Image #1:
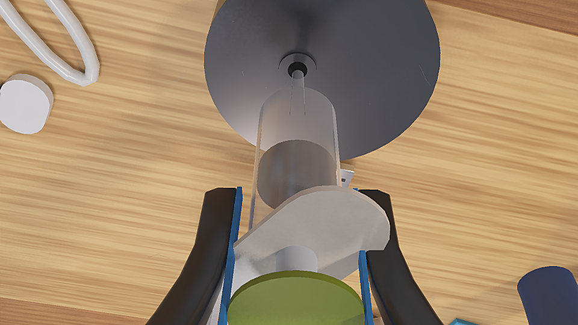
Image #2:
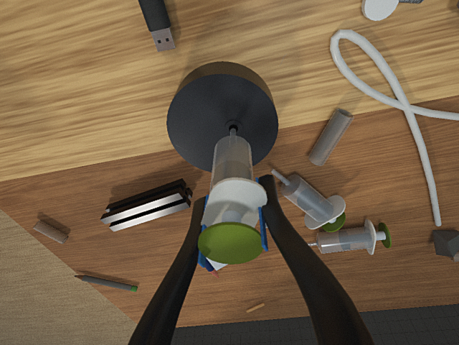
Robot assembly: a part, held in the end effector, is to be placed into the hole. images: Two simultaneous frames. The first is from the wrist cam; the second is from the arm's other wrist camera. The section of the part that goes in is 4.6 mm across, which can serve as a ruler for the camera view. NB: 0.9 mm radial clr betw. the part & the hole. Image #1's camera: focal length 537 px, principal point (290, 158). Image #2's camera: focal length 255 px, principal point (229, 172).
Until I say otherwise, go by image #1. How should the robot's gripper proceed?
It's lined up and straight, so push it straight in.
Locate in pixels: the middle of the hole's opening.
(297, 70)
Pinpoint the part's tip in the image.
(297, 75)
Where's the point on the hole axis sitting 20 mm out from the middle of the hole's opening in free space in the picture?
(297, 104)
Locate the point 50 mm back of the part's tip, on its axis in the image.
(296, 178)
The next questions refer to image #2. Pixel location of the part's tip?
(233, 130)
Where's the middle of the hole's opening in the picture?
(233, 128)
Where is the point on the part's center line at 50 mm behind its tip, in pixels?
(232, 179)
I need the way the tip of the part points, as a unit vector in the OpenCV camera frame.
[0.02, -0.63, 0.78]
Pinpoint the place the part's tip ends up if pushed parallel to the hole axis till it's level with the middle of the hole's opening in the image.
(233, 128)
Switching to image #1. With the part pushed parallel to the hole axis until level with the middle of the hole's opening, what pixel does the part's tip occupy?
(297, 70)
